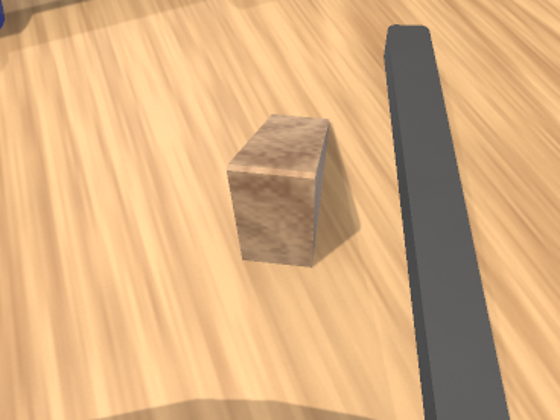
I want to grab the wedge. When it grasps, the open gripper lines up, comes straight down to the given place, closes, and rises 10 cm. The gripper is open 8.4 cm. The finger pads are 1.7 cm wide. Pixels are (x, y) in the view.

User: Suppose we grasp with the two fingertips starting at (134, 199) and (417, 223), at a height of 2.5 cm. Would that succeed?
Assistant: Yes.
